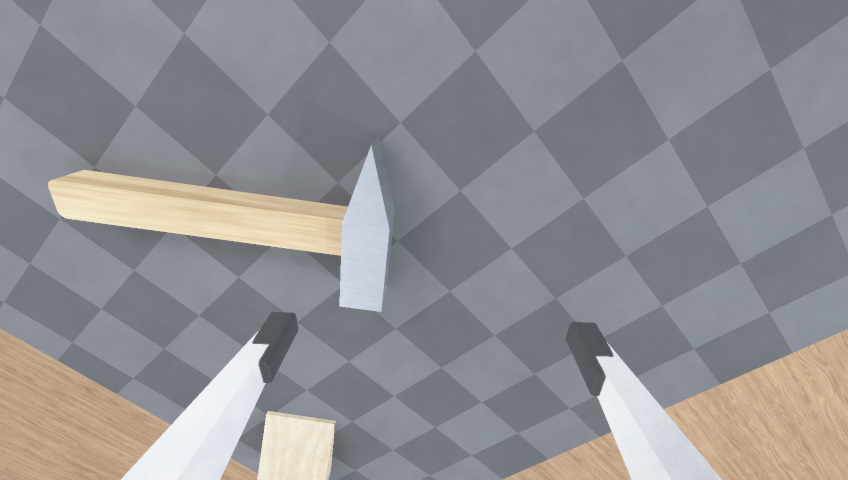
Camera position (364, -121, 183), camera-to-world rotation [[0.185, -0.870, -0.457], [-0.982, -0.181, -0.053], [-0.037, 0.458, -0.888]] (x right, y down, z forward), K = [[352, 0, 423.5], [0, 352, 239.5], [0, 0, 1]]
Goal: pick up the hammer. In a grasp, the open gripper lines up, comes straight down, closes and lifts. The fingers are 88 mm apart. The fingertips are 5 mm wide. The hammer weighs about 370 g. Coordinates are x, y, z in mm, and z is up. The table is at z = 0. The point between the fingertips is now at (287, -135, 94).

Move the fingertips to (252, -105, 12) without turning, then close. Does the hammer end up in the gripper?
Yes

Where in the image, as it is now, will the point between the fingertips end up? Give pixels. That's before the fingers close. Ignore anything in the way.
(371, 267)
